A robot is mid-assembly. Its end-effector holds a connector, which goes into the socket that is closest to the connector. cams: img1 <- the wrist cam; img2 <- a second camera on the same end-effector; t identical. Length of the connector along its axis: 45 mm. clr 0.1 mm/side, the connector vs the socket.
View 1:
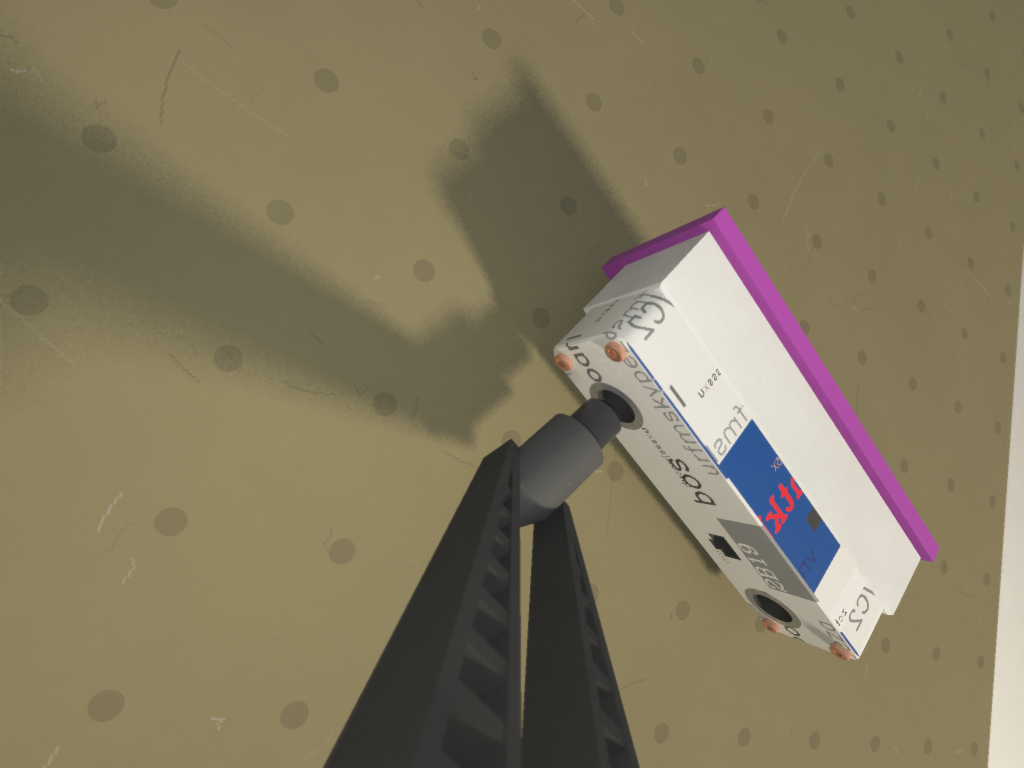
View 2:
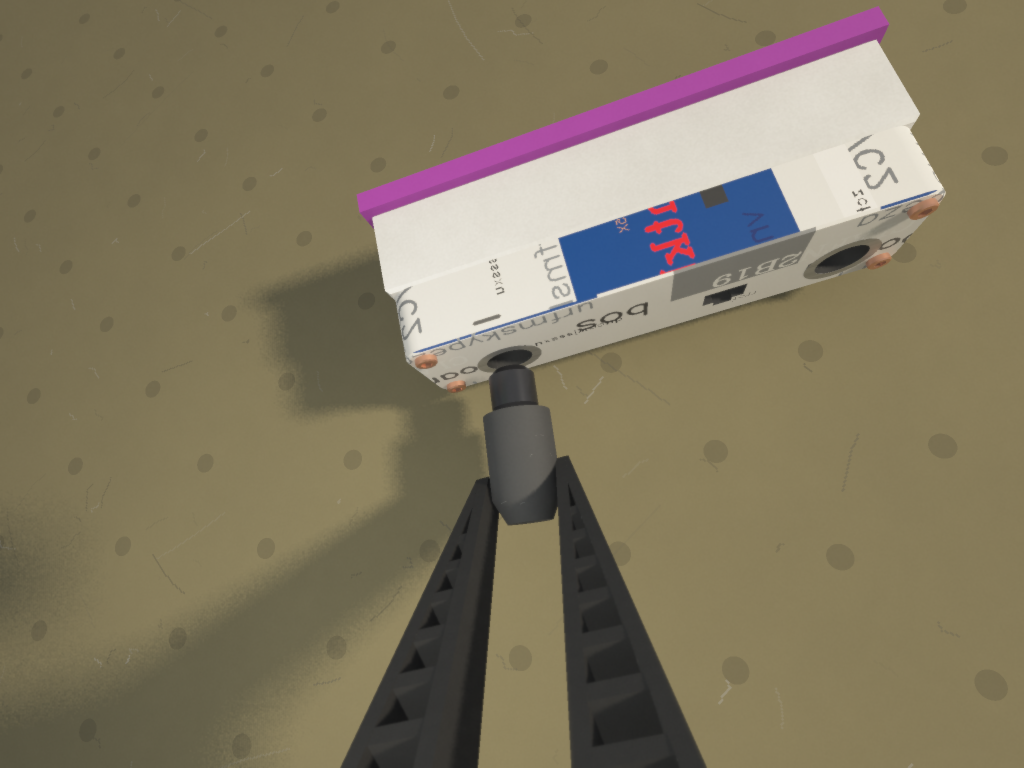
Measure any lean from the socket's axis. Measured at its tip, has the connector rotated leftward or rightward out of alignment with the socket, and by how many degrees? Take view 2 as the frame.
Rightward, 5.8°
